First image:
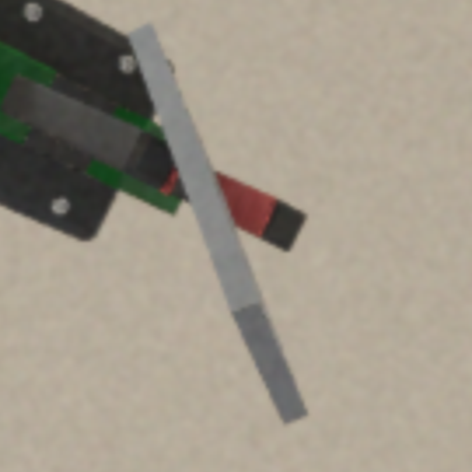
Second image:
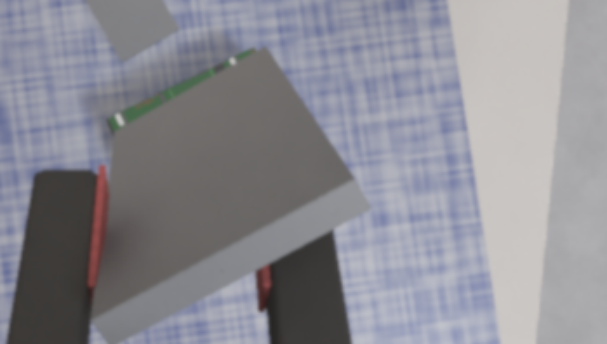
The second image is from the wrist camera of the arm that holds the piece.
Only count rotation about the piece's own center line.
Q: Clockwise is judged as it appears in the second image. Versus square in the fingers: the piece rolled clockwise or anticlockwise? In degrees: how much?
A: 30° anticlockwise
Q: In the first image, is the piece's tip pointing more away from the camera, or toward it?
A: Toward
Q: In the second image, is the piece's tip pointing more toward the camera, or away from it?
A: Away
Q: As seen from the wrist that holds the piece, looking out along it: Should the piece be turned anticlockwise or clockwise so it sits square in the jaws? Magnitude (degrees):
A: 30° clockwise
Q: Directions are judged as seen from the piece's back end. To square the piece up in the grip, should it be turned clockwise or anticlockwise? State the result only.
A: Clockwise
